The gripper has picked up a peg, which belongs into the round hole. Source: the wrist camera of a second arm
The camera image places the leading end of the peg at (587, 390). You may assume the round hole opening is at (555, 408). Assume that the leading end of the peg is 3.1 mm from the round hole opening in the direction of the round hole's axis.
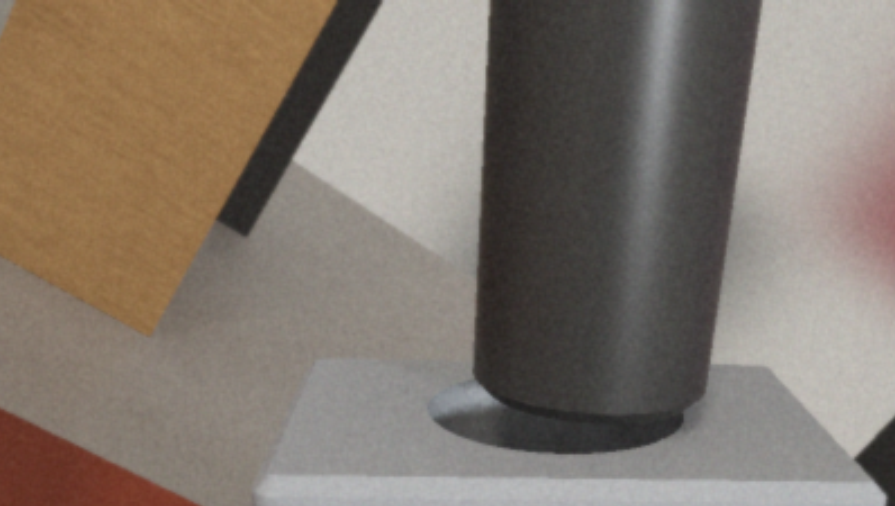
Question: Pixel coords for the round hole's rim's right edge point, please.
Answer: (683, 415)
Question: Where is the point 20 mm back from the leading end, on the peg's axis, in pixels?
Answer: (602, 231)
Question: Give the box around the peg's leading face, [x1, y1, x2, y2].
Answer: [486, 362, 689, 424]
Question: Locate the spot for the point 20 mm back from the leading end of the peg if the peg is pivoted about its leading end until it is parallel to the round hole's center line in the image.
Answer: (598, 231)
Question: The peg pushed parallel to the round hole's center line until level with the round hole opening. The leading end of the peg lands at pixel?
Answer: (585, 414)
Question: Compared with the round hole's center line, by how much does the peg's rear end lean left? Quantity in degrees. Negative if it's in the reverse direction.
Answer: -1.5
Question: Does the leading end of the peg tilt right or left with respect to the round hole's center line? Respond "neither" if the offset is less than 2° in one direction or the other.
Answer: neither
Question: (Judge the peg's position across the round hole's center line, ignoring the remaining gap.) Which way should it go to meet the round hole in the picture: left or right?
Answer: Left
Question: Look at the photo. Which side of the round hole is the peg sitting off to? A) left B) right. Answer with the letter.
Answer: B
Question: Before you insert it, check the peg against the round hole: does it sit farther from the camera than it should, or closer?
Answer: Closer
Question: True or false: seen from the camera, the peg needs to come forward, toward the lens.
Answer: False
